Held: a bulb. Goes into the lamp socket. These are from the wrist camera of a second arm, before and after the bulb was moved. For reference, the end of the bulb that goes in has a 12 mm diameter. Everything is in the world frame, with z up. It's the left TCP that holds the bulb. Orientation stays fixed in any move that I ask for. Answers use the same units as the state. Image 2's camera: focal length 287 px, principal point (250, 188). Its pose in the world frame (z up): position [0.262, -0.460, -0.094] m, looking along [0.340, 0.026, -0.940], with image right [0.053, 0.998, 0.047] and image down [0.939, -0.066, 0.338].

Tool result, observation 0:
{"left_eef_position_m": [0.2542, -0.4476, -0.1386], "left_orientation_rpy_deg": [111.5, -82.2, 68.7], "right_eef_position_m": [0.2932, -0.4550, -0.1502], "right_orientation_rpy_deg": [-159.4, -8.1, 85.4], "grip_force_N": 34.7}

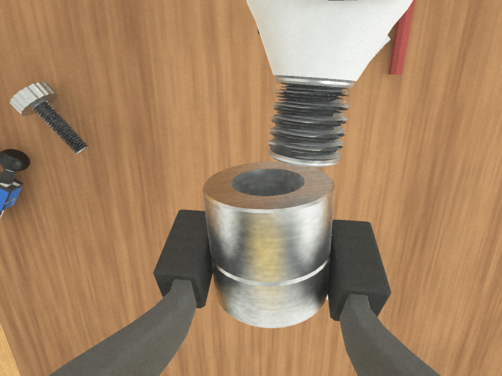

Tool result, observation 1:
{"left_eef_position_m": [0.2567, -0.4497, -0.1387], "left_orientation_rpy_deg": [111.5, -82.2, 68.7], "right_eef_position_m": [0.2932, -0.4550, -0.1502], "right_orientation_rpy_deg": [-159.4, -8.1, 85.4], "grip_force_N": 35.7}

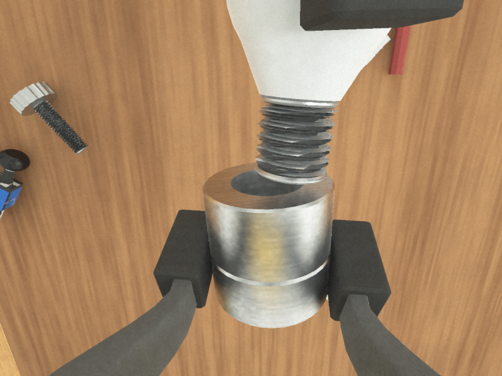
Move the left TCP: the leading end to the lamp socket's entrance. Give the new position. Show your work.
Now at [0.2567, -0.4497, -0.1387]
Move by [0.0026, -0.0033, -0.0044]
x: 0.2567 + 0.0026 = 0.2593
y: -0.4497 - 0.0033 = -0.4530
z: -0.1387 - 0.0044 = -0.1431
So: [0.2593, -0.4530, -0.1431]
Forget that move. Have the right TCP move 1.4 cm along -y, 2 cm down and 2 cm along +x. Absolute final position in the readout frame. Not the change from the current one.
[0.3132, -0.4690, -0.1702]
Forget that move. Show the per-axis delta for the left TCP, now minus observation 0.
[0.0025, -0.0021, -0.0001]
